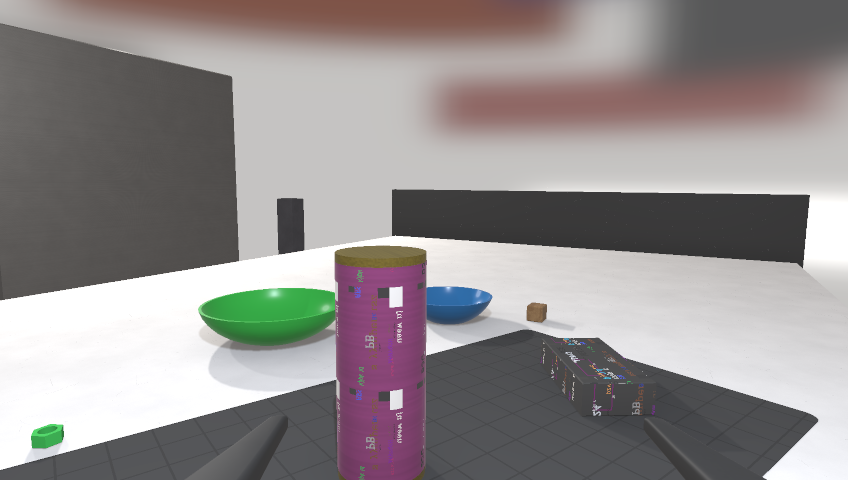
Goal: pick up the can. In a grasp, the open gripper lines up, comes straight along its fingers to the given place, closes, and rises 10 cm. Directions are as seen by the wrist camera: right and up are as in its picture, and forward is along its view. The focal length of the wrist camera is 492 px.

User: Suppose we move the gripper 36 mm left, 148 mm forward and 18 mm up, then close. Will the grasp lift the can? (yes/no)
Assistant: no

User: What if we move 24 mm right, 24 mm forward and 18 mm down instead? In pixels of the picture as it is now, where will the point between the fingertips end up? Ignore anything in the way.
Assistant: (544, 456)

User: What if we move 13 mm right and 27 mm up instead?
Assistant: (521, 305)

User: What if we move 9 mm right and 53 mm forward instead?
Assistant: (480, 365)

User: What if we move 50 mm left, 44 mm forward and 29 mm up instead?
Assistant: (298, 281)

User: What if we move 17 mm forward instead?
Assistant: (460, 399)
